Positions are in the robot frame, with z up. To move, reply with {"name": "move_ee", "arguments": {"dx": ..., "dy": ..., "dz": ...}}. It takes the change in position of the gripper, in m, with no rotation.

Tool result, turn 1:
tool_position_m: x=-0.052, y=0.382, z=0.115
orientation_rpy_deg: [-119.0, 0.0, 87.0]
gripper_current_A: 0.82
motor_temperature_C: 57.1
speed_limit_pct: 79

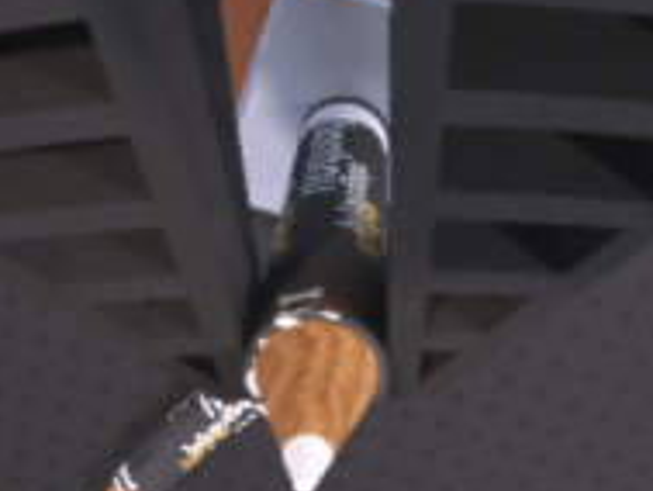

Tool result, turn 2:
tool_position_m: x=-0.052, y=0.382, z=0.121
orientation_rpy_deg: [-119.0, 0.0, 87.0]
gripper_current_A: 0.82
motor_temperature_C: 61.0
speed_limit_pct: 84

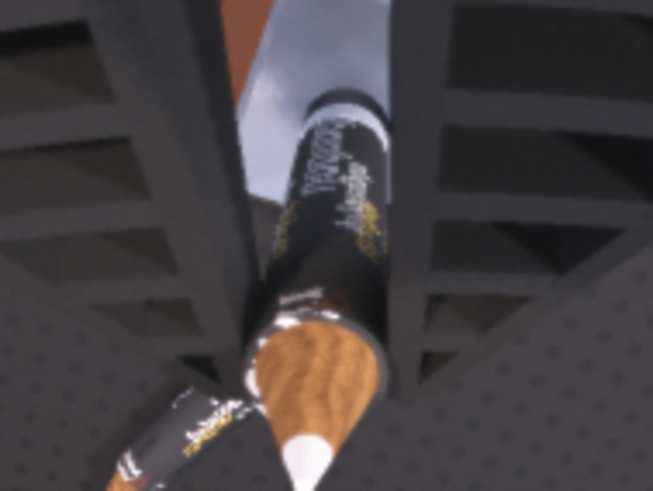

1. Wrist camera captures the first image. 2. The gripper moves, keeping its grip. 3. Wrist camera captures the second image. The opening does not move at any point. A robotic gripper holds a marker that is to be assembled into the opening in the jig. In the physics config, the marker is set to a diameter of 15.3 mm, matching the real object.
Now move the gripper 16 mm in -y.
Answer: {"name": "move_ee", "arguments": {"dx": 0.000, "dy": -0.016, "dz": 0.000}}
